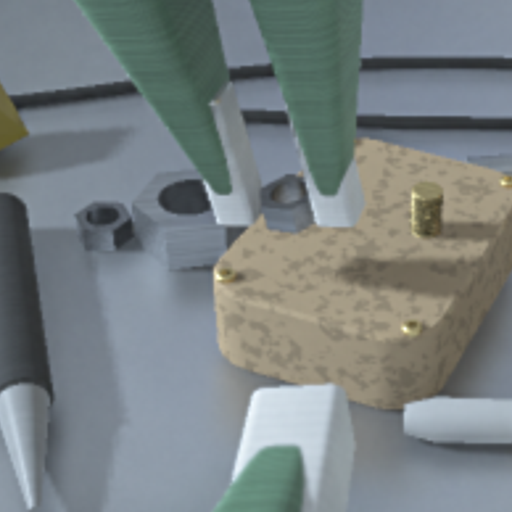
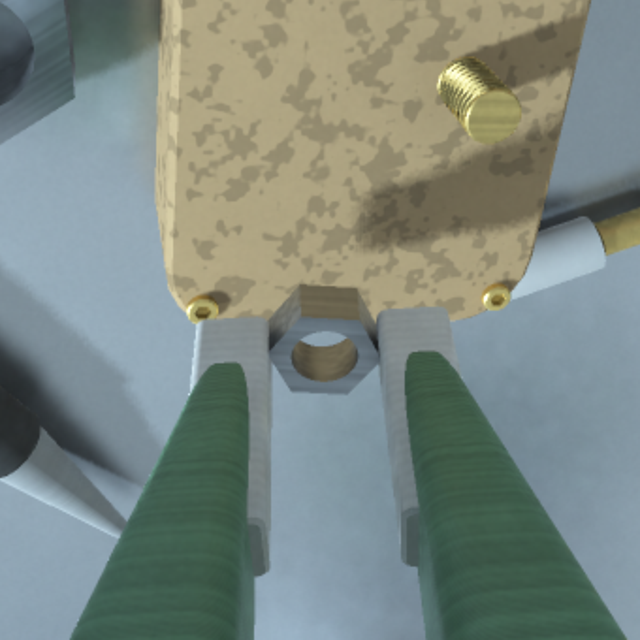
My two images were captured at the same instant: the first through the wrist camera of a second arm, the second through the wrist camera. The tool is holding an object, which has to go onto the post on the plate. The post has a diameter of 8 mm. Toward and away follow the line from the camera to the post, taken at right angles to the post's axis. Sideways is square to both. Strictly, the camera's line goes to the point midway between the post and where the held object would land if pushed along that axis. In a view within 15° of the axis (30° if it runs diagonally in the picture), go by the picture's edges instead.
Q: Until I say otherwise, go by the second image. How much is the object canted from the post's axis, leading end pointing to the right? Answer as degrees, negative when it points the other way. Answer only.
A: 10.9
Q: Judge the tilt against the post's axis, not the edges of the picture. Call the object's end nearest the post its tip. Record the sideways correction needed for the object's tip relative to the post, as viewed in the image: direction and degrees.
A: Left, 10.9°
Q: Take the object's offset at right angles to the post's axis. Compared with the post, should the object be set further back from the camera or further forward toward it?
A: Further forward
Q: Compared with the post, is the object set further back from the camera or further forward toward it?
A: Further back
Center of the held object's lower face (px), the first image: [295, 215]
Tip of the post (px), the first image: [427, 189]
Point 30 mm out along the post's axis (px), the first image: [431, 82]
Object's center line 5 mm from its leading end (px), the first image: [290, 198]
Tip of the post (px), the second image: [494, 118]
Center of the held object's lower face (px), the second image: [322, 322]
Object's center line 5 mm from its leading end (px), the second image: [324, 347]
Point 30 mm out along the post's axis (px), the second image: [597, 237]
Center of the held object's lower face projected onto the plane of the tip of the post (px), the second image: [316, 304]
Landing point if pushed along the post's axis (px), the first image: [296, 230]
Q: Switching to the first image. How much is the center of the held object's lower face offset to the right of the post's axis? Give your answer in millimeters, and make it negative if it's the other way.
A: -30.7
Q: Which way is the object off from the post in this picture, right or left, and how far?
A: Left, 30.7 mm
